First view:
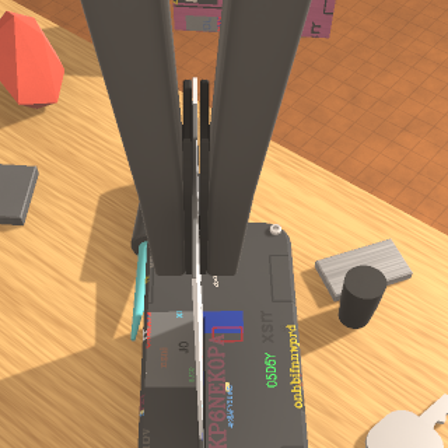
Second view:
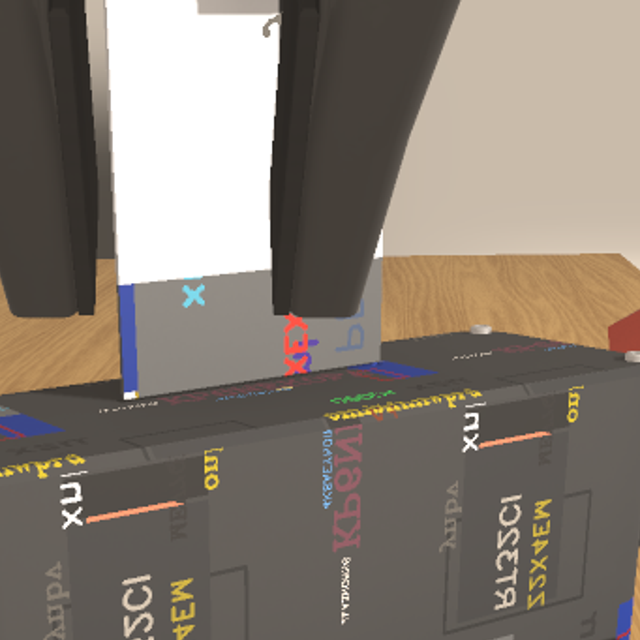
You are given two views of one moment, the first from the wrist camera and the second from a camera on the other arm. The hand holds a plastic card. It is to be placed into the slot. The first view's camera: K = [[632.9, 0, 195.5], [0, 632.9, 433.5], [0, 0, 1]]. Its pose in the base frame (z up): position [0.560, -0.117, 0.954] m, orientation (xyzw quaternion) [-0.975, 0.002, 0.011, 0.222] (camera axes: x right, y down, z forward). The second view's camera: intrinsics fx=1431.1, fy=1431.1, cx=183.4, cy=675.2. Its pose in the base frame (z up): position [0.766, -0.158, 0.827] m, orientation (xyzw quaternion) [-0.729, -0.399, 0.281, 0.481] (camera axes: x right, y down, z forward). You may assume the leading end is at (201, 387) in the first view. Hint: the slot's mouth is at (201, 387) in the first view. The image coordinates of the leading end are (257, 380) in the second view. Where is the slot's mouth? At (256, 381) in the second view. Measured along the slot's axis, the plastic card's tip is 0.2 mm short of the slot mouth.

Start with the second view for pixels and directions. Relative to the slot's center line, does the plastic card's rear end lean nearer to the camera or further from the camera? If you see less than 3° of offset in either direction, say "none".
none
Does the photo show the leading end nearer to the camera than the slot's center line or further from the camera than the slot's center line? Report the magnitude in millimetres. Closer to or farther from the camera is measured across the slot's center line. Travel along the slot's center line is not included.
0.1 mm further
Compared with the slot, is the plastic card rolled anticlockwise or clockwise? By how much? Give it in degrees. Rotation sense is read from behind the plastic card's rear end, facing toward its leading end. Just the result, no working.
0°
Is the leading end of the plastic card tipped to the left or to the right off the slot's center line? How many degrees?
0°
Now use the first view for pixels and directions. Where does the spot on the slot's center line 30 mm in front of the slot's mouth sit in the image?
(200, 333)
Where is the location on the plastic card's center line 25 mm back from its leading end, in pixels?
(200, 343)
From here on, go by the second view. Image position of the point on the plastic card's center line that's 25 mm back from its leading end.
(255, 231)
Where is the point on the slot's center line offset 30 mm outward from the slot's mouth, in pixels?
(255, 201)
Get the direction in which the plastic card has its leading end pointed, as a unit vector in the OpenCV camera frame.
[0.03, 0.92, 0.38]
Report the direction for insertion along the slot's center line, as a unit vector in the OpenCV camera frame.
[0.03, 0.92, 0.38]
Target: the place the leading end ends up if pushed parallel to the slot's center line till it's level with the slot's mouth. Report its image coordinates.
(257, 381)
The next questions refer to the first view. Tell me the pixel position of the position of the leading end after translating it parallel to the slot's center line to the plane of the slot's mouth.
(201, 387)
